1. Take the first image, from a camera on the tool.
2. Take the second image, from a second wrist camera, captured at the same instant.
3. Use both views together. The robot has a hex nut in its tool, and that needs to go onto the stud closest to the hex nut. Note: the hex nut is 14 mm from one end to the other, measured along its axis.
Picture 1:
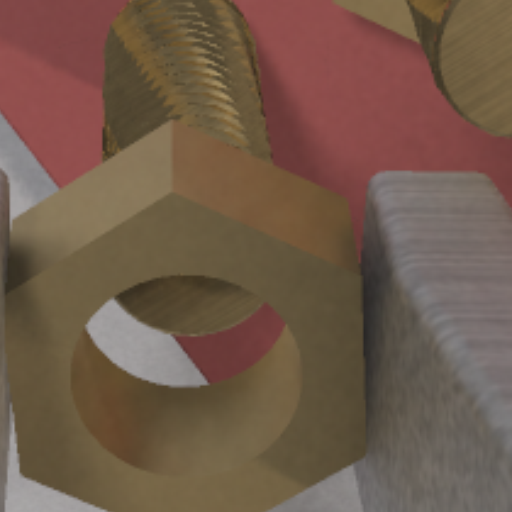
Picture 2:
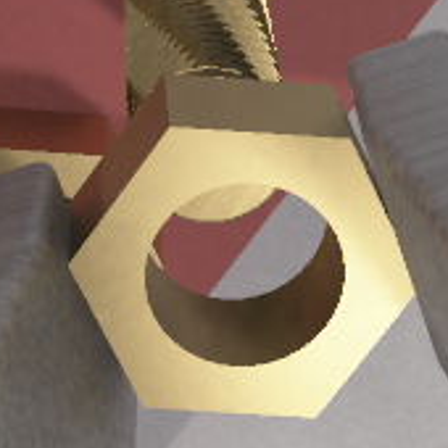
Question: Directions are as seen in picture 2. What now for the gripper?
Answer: Shift the hex nut 1 mm to the left and 2 mm toward the viewer. Then slide it straight on.
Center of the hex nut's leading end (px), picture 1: [185, 293]
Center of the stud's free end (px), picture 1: [191, 257]
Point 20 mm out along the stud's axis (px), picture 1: [198, 376]
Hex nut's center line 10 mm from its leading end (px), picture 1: [185, 354]
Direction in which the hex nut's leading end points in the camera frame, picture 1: [0.02, -0.47, 0.88]
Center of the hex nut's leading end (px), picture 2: [233, 213]
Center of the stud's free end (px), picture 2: [210, 149]
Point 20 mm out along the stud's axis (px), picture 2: [220, 233]
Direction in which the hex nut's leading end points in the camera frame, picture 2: [-0.03, -0.38, 0.93]
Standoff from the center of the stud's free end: 11 mm
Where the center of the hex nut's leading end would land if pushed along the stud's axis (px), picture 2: [227, 168]
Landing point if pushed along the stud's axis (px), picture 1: [182, 232]
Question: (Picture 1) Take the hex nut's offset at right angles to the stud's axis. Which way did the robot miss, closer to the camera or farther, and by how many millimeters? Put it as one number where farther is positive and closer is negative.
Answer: -2 mm
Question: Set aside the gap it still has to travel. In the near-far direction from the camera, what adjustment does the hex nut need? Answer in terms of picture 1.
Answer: Move it farther from the camera.
